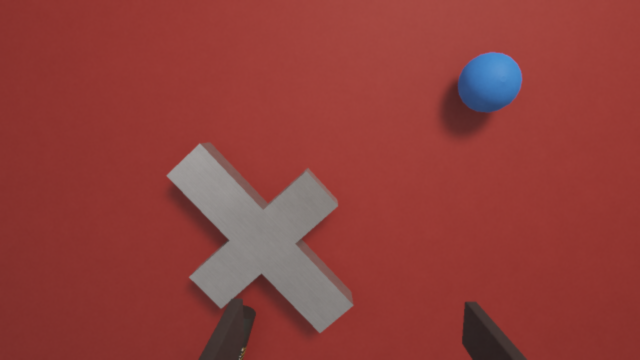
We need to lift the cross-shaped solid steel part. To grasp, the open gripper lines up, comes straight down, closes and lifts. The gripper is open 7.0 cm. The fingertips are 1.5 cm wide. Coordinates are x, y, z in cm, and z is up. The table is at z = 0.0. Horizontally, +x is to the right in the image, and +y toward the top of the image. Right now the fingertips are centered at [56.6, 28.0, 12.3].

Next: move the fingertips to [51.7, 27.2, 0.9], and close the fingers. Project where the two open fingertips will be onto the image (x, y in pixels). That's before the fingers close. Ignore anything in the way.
[209, 235] and [317, 236]

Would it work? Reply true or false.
true

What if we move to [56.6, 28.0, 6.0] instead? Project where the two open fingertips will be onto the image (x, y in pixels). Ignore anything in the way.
[272, 250] and [412, 251]

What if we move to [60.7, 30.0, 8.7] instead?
[361, 226] and [530, 228]
